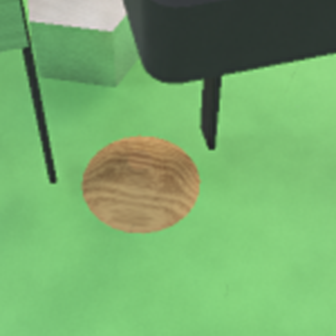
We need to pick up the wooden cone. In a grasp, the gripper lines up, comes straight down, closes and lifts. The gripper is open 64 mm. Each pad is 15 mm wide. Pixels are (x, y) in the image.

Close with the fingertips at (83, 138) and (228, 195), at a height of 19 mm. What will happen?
The fingers miss it, and close on air.
